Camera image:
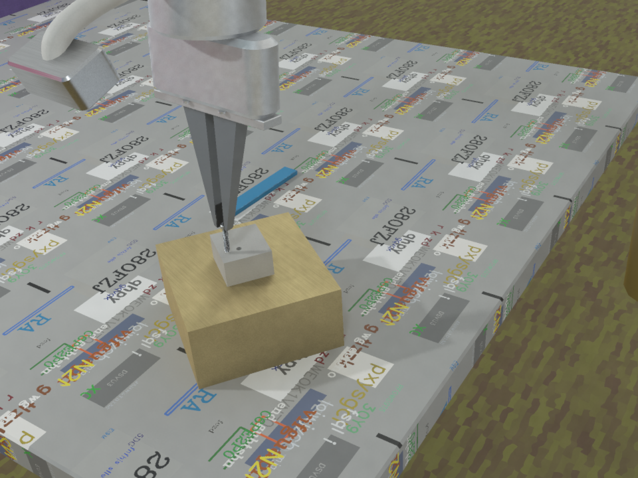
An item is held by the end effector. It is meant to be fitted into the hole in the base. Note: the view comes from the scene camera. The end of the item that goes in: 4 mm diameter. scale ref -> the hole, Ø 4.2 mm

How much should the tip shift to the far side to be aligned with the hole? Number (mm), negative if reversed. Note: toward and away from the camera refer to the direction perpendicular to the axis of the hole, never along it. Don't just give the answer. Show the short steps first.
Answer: Tip at (227, 250), hole at (238, 248)
Gap along the axis ≈ 1.8 mm
Pushed straight in, it lands at (227, 252)
Its miss has a component of 2.7 px to the near side
Scale that way ≈ 0.75 px/mm
Offset = 2.7 / 0.75 = 3.6 mm
Answer: 3.6
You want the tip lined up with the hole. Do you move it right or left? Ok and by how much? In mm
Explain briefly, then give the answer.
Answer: Tip at (227, 250), hole at (238, 248)
Gap along the axis ≈ 1.8 mm
Pushed straight in, it lands at (227, 252)
Its miss has a component of 11.7 px left
Scale that way ≈ 1.36 px/mm
Offset = 11.7 / 1.36 = 8.6 mm
Answer: 8.6 mm right
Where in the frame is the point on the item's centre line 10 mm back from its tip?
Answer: (226, 239)
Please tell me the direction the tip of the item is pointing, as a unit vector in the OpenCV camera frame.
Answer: [0.02, 0.82, 0.57]
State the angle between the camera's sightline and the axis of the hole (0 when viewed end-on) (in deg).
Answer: 56
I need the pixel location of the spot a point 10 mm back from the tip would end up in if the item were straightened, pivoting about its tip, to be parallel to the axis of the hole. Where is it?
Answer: (225, 239)
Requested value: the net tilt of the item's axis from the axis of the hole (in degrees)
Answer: 2
